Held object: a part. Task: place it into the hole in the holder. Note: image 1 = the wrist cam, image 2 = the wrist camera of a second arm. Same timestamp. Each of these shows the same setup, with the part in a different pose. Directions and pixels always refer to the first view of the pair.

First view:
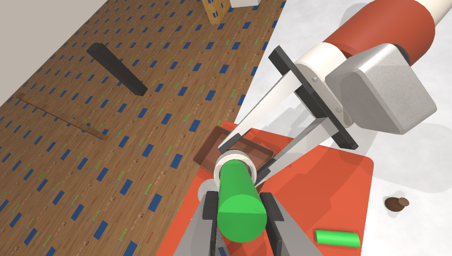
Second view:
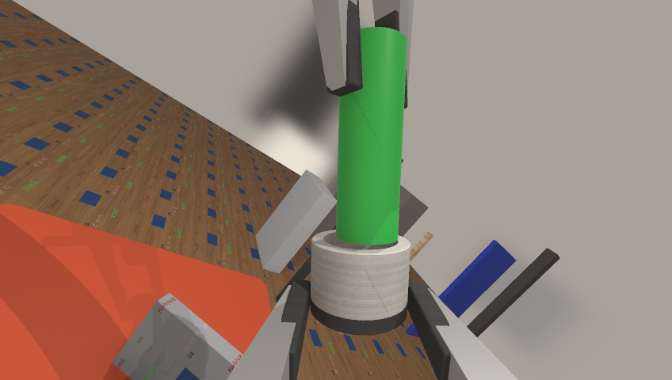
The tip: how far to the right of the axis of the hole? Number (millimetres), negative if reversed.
-0.7
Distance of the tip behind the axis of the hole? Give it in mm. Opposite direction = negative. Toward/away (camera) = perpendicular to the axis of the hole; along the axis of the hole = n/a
-2.1
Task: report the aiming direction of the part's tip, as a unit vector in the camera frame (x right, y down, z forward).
[-0.02, -0.07, 1.00]

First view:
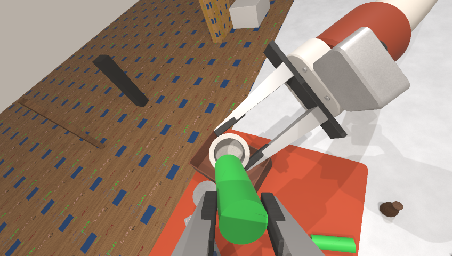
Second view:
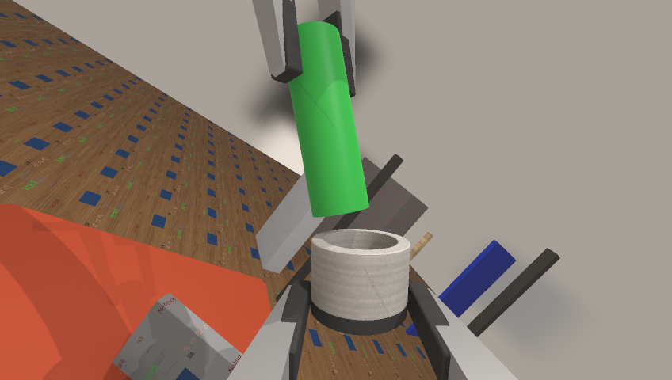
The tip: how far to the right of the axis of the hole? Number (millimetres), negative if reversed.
-1.2
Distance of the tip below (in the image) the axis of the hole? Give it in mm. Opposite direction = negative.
10.0
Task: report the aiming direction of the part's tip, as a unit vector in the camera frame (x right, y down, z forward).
[-0.10, -0.18, 0.98]

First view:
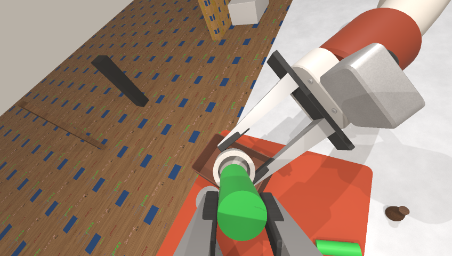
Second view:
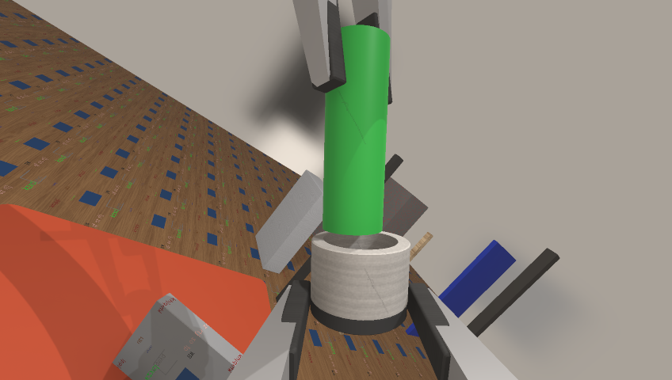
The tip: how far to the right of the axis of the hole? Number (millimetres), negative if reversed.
-0.4
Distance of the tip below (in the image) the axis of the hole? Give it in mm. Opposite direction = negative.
4.0
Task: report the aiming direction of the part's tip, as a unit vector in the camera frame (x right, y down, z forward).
[-0.02, 0.00, 1.00]

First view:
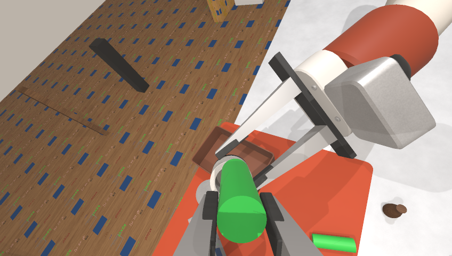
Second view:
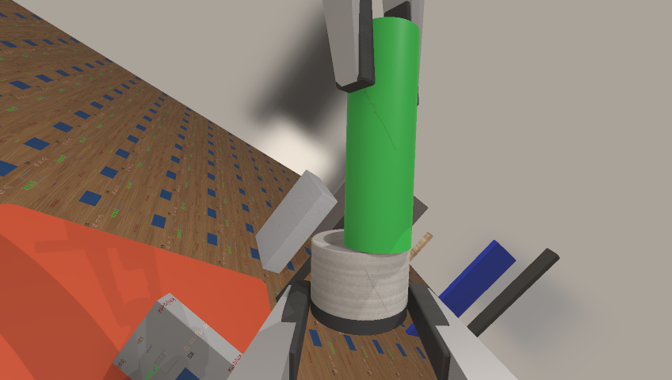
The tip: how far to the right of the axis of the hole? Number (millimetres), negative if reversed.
4.0
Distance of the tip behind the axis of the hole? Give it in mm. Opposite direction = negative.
-8.2
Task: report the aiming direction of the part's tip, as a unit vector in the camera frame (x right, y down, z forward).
[0.00, -0.10, 1.00]

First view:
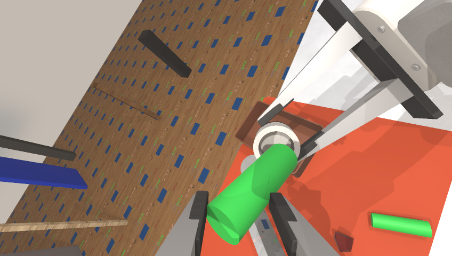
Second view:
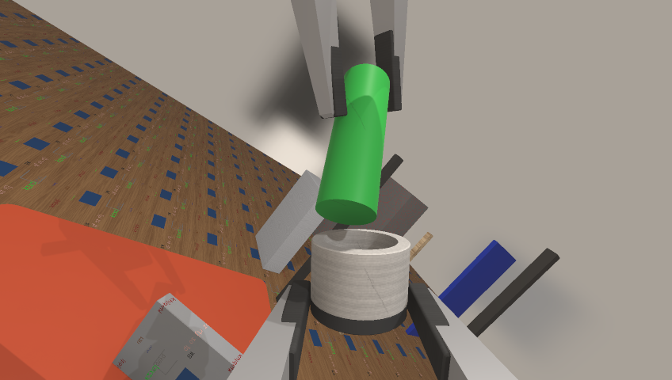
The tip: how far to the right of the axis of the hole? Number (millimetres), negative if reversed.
3.1
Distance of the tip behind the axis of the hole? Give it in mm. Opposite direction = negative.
4.7
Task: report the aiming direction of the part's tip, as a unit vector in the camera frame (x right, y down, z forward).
[0.64, -0.39, 0.66]

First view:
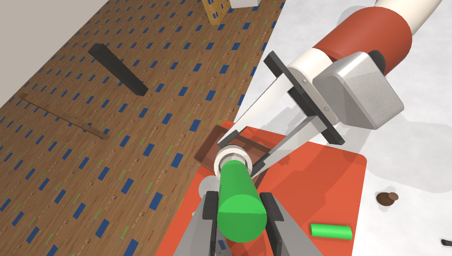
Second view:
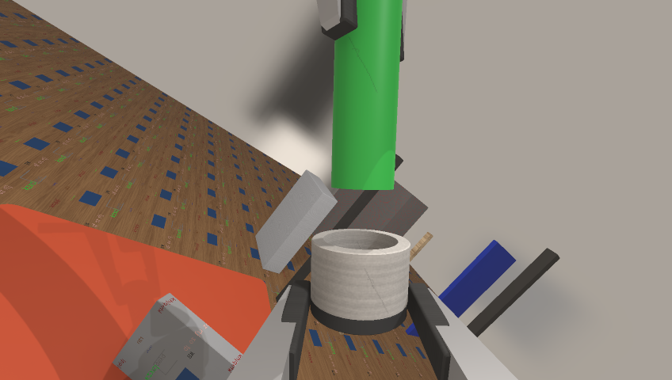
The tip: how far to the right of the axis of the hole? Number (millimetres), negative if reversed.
0.0
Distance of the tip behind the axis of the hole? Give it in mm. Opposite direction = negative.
0.0
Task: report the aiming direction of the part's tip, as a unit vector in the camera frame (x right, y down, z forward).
[-0.02, -0.07, 1.00]
